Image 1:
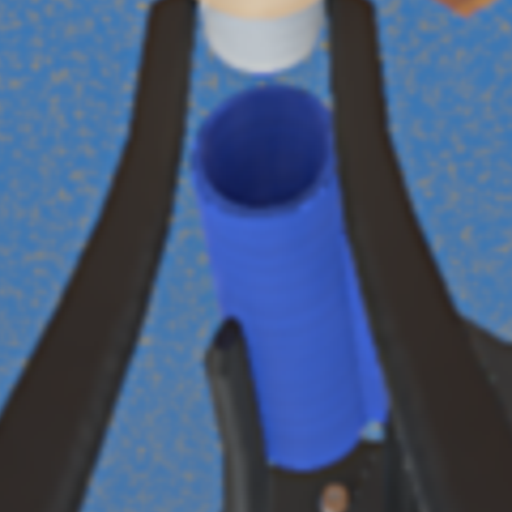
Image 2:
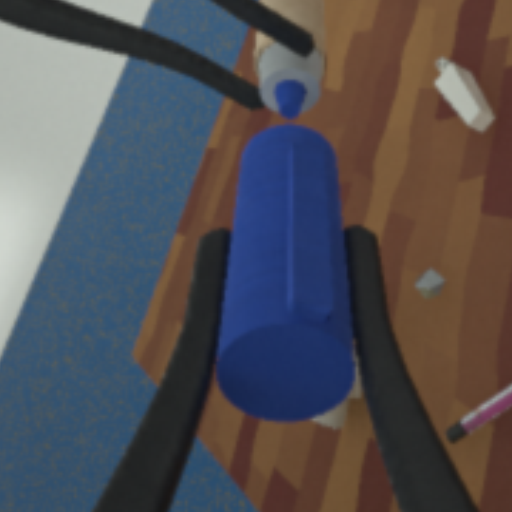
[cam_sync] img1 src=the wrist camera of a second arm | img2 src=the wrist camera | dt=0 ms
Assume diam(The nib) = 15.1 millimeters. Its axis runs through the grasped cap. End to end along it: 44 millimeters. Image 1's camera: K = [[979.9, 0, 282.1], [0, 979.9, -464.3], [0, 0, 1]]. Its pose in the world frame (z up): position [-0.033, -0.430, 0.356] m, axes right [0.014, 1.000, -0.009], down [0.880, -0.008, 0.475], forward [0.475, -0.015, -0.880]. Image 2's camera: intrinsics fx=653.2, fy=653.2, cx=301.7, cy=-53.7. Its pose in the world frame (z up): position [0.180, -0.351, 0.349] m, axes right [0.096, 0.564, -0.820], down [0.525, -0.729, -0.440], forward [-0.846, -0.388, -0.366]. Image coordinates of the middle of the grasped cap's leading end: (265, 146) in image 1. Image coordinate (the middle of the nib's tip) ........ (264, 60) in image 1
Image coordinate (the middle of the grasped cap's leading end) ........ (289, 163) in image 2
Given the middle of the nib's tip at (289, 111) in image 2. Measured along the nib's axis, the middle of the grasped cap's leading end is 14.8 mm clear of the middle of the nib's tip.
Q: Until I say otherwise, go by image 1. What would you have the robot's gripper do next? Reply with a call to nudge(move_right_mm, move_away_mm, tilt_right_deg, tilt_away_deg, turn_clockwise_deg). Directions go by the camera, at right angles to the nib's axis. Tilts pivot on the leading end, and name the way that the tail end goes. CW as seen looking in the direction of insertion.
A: nudge(0.1, -0.1, -6, 4, 0)
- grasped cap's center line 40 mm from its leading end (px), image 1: (303, 366)
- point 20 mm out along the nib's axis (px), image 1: (267, 175)
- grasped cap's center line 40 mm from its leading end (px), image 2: (286, 349)
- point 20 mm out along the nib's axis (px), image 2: (288, 183)
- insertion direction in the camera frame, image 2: [-0.01, -0.47, 0.88]
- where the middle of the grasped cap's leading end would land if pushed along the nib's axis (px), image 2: (290, 111)
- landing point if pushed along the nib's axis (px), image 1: (263, 60)
